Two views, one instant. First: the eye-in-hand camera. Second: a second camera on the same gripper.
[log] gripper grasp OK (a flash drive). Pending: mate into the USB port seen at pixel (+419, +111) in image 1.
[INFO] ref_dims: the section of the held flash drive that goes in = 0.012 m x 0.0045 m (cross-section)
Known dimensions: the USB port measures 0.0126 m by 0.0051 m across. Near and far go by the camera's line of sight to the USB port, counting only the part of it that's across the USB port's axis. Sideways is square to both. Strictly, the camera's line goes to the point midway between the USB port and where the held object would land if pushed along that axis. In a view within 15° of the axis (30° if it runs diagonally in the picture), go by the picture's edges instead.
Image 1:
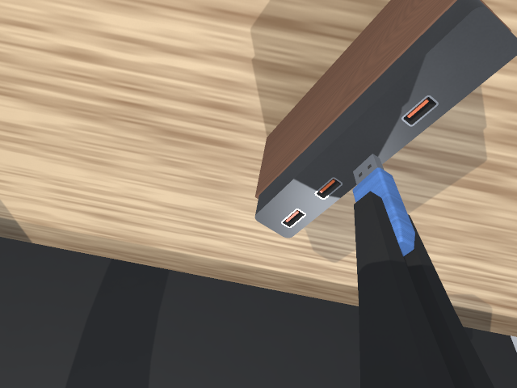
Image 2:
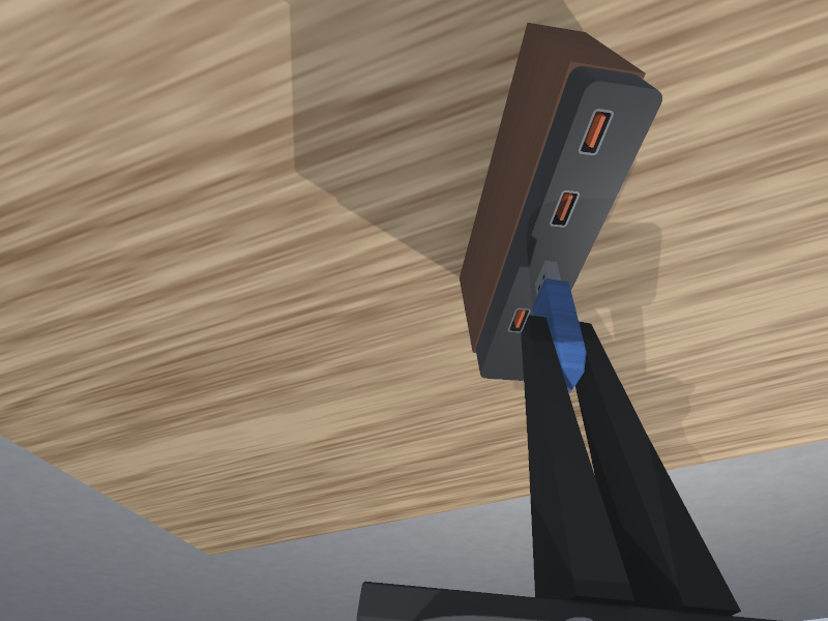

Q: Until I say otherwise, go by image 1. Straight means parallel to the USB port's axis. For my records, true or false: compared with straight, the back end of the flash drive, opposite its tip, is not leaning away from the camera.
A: False
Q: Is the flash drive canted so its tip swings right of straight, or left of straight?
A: Left
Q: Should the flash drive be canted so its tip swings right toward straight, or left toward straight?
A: Right
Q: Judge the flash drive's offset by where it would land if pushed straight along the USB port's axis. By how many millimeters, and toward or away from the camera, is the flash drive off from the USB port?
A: 15.7 mm away from the camera.
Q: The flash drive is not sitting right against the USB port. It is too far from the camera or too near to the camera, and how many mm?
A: Too far from the camera, by 15.7 mm.
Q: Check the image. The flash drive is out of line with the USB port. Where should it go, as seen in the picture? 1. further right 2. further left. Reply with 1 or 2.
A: 1
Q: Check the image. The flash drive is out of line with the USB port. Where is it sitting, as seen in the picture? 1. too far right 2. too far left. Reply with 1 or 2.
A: 2
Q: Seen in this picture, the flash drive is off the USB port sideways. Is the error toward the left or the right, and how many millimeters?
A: Toward the left, 25.2 mm
